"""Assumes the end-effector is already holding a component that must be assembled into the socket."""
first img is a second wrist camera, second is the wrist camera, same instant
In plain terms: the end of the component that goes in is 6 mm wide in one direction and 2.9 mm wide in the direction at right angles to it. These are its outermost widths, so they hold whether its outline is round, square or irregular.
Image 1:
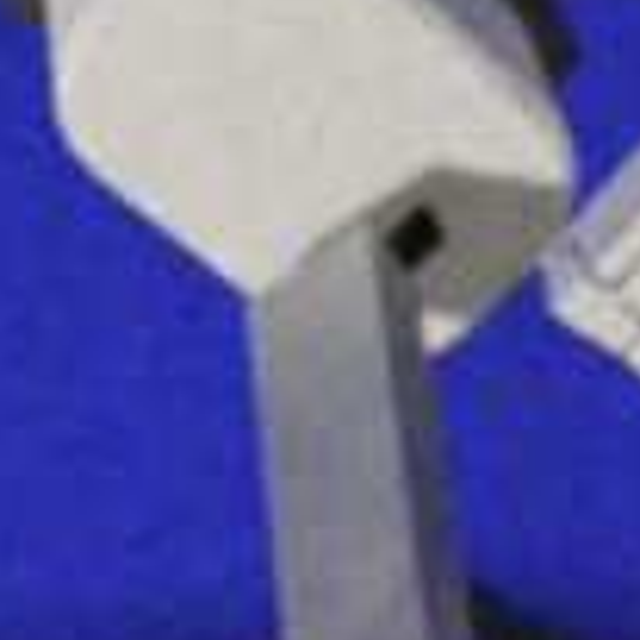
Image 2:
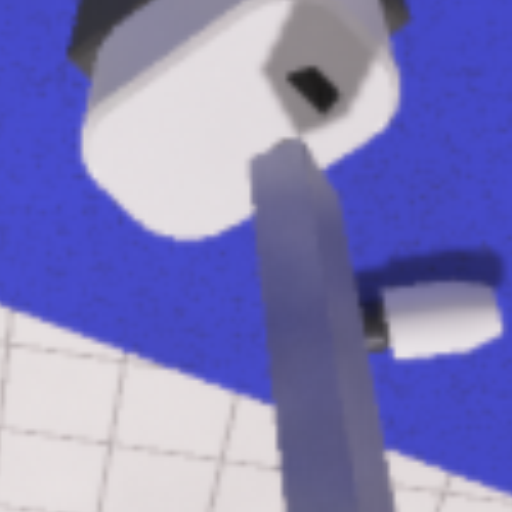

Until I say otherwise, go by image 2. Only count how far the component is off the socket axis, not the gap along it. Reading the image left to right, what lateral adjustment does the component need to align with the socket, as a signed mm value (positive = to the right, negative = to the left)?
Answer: +3.3 mm
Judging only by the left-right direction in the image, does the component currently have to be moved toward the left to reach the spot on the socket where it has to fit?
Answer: No
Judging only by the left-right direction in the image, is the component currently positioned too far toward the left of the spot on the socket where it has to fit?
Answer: Yes
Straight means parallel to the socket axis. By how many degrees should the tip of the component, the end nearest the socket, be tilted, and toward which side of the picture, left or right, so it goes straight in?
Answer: 2.1° to the right
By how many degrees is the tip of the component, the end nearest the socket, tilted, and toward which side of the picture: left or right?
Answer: 2.1° to the left
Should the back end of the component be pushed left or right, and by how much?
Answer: Left, 2.1°
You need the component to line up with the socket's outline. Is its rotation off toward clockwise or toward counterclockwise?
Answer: It's off toward clockwise.
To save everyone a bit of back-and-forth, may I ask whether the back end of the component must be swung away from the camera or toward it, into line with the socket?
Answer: Toward
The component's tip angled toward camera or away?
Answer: toward
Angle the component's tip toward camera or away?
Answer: away
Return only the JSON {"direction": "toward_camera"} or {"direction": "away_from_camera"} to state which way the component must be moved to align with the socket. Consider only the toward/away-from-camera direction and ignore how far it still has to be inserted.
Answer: {"direction": "toward_camera"}
